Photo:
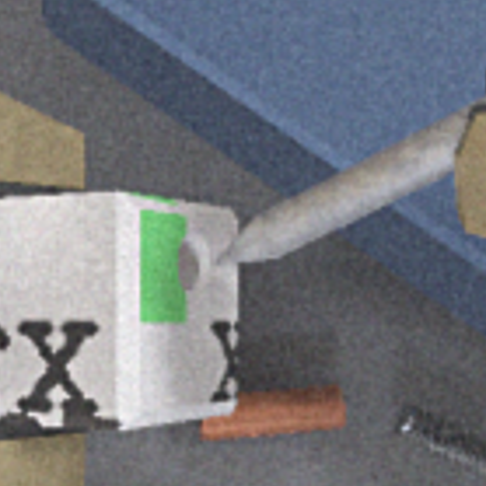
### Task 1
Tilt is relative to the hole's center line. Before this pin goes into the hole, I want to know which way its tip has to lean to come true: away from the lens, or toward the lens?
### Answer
Toward the lens
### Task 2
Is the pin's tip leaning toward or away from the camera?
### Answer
It's leaning away from the camera.
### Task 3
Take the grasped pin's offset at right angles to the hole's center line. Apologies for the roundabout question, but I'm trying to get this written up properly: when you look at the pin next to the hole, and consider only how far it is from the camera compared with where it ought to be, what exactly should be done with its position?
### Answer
Move it farther from the camera
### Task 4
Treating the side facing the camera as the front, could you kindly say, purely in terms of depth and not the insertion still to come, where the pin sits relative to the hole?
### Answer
In front of it
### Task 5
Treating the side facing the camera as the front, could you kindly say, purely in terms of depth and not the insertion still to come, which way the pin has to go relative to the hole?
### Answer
Toward the back
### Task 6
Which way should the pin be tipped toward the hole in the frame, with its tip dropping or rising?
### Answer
rising
